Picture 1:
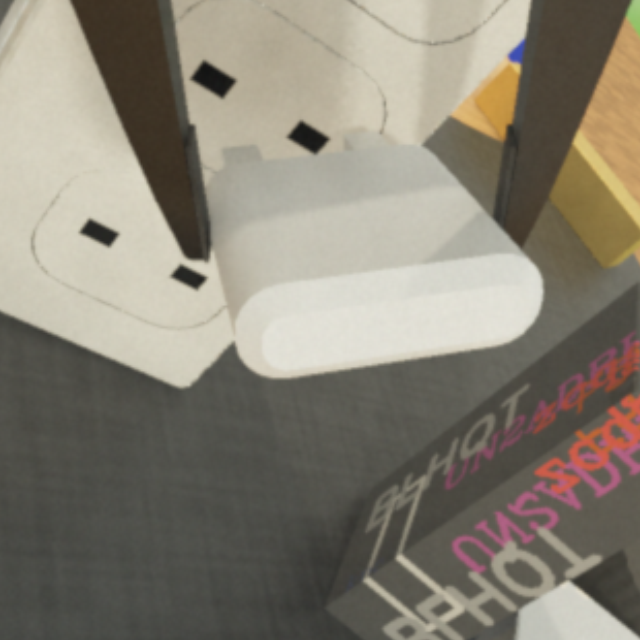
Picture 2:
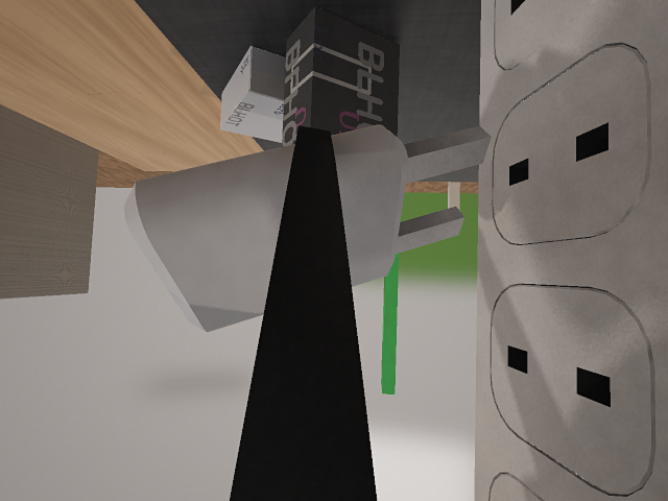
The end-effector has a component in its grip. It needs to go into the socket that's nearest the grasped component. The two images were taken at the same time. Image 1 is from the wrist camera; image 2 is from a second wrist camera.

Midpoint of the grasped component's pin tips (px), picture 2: (469, 186)
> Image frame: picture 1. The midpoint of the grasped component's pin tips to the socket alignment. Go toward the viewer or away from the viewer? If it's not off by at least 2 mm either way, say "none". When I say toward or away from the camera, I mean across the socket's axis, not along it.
Away
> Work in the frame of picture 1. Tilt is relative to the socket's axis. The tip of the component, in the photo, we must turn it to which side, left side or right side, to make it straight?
right
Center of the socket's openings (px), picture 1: (262, 109)
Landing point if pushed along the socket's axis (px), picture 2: (536, 191)
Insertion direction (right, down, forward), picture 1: [-0.05, -0.71, 0.70]
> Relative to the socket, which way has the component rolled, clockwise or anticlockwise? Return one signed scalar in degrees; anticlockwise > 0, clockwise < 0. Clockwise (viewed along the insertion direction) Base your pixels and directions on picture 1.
38
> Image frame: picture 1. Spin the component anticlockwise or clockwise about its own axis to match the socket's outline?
Clockwise
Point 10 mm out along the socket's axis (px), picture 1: (261, 139)
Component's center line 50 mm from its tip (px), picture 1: (366, 267)
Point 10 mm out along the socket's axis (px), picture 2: (508, 155)
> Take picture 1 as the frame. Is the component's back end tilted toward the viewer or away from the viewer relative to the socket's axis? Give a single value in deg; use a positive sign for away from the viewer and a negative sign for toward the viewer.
-16
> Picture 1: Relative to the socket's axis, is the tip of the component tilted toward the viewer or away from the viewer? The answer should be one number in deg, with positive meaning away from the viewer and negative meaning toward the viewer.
16
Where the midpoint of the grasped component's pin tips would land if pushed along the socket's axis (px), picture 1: (299, 99)
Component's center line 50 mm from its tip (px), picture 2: (250, 247)
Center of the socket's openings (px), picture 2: (550, 159)
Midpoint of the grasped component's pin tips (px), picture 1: (300, 149)
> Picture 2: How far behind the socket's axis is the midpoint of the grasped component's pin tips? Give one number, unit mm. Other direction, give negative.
2.5
